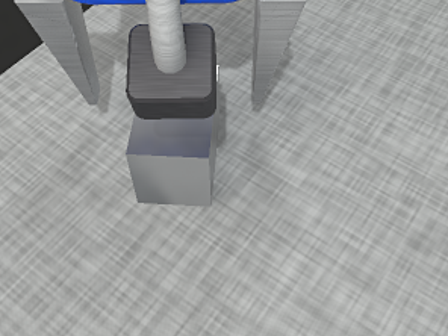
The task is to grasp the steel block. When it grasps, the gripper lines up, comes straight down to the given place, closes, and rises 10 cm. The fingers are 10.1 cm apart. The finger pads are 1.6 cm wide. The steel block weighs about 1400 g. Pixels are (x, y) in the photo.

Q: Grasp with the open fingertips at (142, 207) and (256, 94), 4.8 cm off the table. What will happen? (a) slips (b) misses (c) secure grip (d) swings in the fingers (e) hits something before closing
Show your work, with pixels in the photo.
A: Way in: clear.
The fingers overlap it by 0.4 cm from their tips.
They meet a corner or a slope.
That's too steep for friction to hold.
Answer: a
